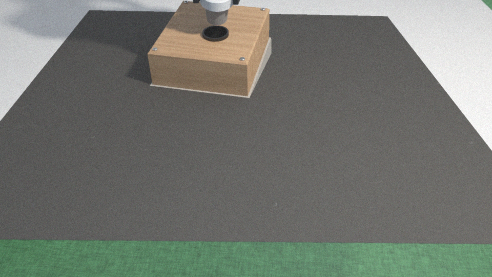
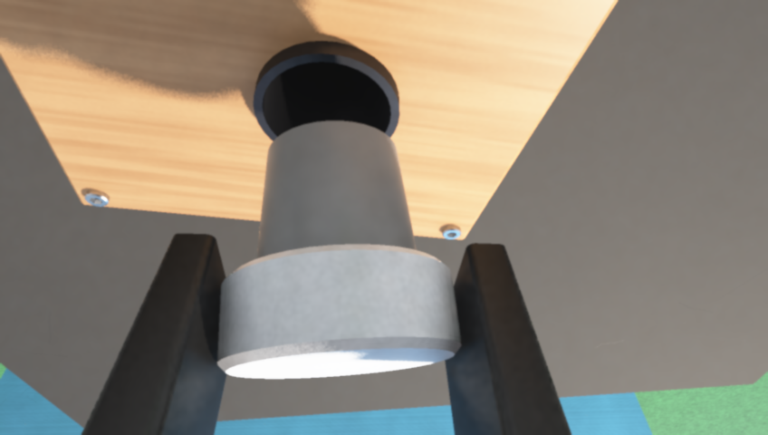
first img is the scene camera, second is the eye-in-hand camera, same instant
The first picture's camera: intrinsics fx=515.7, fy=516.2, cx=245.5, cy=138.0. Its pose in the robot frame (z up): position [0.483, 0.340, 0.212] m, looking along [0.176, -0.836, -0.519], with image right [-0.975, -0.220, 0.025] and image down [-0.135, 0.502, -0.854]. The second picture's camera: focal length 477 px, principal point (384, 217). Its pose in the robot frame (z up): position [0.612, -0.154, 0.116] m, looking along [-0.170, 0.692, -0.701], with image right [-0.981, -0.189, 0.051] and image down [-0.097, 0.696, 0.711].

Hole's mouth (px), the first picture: (215, 31)
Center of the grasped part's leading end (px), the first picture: (216, 18)
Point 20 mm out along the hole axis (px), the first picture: (214, 12)
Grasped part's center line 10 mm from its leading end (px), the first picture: (216, 9)
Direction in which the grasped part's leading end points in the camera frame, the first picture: [-0.05, 0.60, 0.80]
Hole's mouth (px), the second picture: (327, 114)
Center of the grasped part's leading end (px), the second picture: (333, 157)
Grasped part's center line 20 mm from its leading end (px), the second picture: (339, 286)
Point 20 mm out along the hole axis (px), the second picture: (320, 210)
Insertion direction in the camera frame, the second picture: [-0.01, -0.83, 0.56]
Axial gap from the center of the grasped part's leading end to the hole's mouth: 12.6 mm
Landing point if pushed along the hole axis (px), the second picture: (336, 100)
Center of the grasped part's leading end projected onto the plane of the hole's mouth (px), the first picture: (217, 30)
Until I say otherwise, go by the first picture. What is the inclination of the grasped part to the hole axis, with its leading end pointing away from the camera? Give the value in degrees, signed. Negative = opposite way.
+12
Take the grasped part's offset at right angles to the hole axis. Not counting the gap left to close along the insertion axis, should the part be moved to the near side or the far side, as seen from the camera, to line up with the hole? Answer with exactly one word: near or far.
near
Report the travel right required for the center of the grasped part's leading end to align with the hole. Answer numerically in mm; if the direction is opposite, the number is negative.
-2.1
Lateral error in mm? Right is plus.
2.1 mm
